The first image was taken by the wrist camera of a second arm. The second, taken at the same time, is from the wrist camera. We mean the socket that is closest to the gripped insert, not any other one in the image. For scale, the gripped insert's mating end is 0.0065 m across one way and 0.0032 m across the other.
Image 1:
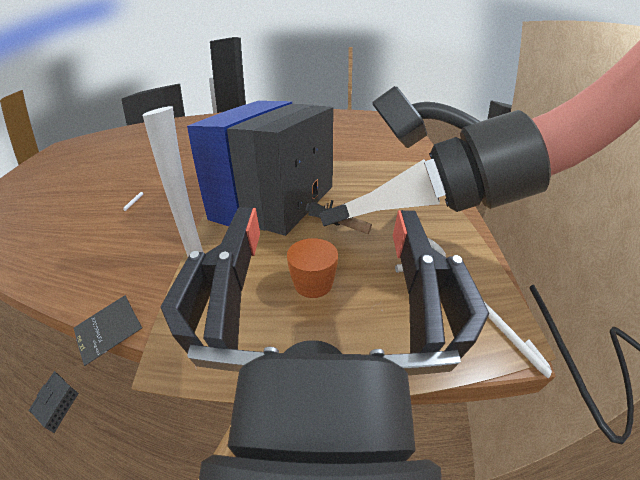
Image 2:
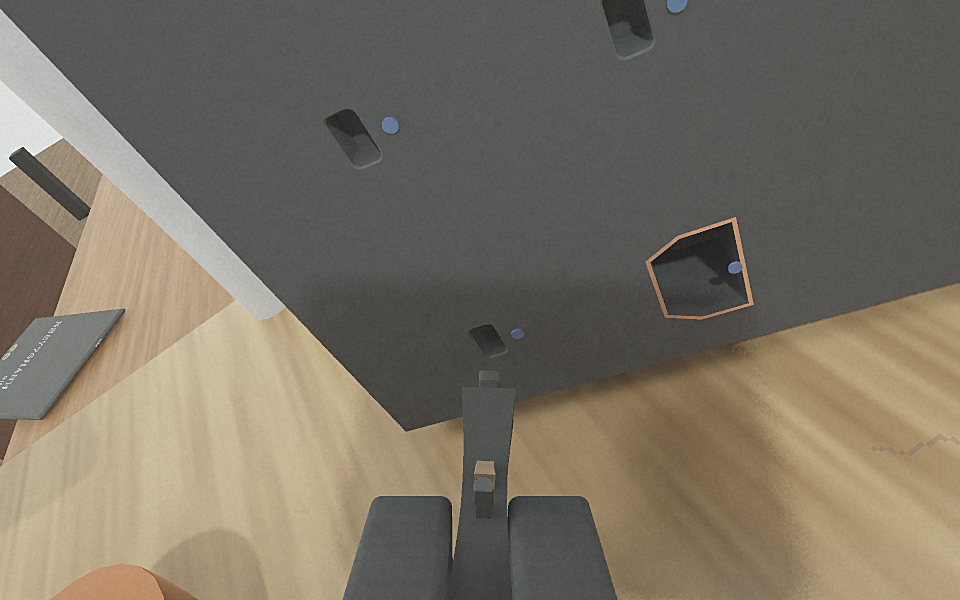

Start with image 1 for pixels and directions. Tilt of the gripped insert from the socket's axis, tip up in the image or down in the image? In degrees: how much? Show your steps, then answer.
Tip at [306, 207]
50 mm back along its center line: [357, 224]
If it were straight, that would be at [359, 219]
The difference has a component of 5.4 px down in the image
At about 1.19 px/mm, that's 5.4 / 1.19 = 4.5 mm
Its tail end leans asin(4.5 / 50) = 5° that way, so its tip points up in the image
Answer: 5° up

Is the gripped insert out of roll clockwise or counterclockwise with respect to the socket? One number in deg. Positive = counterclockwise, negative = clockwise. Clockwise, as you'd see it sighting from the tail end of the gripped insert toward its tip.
-24

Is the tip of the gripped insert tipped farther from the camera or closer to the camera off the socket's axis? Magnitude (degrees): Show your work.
If it were straight, the gripped insert would be seen about 66° from end-on
It's seen about 63° from end-on
Its tail end leans 66 - 63 = 3° closer to the camera, so its tip points farther from the camera
Answer: 3° farther

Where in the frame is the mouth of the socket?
[298, 205]

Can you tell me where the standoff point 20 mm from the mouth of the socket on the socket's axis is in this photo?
[318, 210]

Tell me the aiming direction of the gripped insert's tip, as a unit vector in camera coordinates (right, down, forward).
[-0.86, -0.34, 0.37]

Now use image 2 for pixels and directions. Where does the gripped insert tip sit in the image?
[489, 382]

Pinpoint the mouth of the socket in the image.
[488, 341]

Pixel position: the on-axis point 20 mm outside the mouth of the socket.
[491, 448]

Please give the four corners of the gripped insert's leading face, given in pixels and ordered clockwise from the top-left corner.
[479, 369], [500, 370], [499, 393], [479, 393]

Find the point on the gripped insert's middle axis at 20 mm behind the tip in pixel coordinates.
[484, 509]

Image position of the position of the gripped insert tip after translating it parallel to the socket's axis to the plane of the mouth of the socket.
[488, 340]

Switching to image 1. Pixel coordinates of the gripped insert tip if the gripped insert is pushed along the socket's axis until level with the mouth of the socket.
[298, 205]

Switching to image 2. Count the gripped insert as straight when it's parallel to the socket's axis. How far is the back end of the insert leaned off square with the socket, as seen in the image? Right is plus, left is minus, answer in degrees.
-3°
